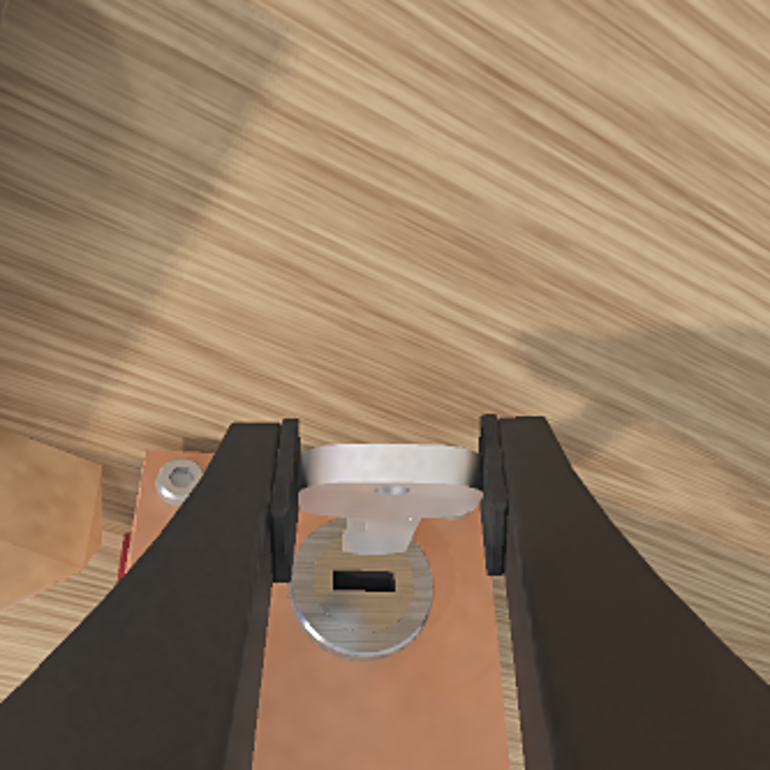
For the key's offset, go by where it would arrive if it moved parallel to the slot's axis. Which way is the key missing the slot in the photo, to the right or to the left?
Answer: It's missing it to the left.
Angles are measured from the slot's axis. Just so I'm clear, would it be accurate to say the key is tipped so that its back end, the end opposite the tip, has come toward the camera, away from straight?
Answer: Yes
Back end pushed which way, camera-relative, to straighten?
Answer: Away from the camera.
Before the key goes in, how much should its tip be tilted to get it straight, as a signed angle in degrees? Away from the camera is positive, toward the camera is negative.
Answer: -20°
